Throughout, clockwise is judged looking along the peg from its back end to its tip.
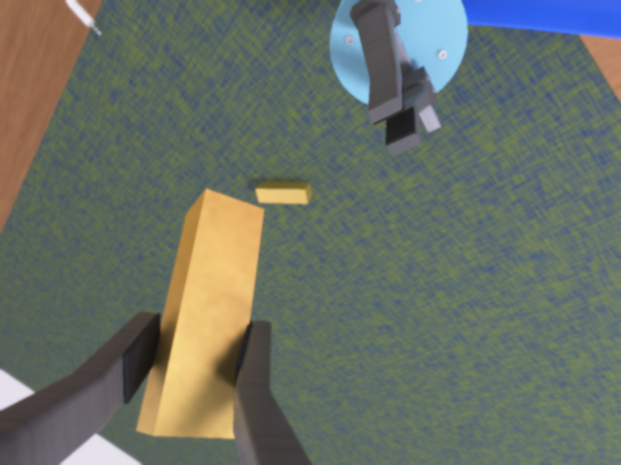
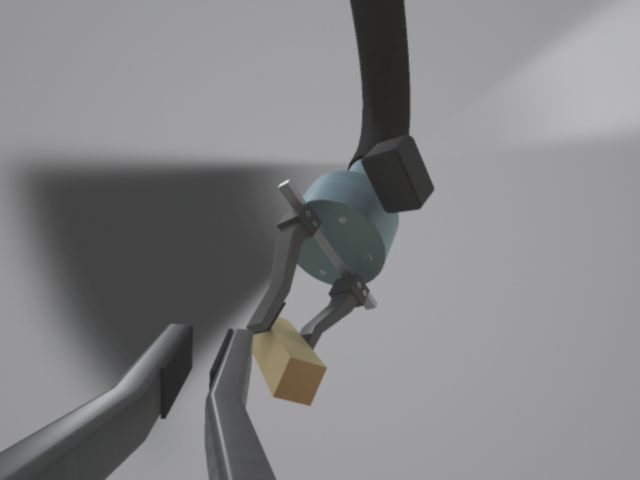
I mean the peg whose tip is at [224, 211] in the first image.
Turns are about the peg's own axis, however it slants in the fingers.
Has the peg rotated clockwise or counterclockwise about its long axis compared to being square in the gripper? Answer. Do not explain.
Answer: Clockwise
